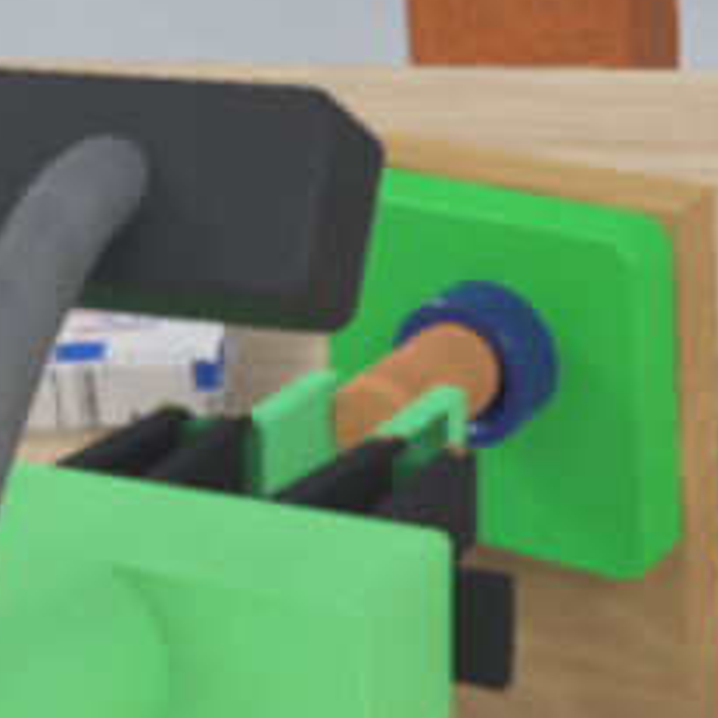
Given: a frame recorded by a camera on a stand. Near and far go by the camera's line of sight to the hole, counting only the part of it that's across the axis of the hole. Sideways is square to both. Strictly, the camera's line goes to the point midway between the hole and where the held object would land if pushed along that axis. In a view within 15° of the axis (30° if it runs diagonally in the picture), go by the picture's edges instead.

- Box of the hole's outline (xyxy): [410, 324, 503, 427]
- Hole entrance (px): (456, 376)
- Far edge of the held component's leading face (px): (427, 387)
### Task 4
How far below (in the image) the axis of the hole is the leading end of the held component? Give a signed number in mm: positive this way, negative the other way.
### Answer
-2
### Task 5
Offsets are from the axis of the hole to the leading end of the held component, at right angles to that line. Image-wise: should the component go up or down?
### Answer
Down
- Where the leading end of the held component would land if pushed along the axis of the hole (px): (461, 364)
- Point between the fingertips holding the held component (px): (387, 420)
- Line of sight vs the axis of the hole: 42.1°
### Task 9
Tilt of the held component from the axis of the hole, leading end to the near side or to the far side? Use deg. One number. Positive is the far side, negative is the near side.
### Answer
12.9
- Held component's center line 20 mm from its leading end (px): (420, 393)
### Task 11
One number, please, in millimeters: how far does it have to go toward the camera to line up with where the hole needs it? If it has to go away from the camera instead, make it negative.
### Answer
-3 mm
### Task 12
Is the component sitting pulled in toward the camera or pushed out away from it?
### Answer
Pulled in toward the camera, 3 mm.
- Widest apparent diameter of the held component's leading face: 79 px
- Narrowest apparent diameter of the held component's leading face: 69 px
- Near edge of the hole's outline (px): (490, 352)
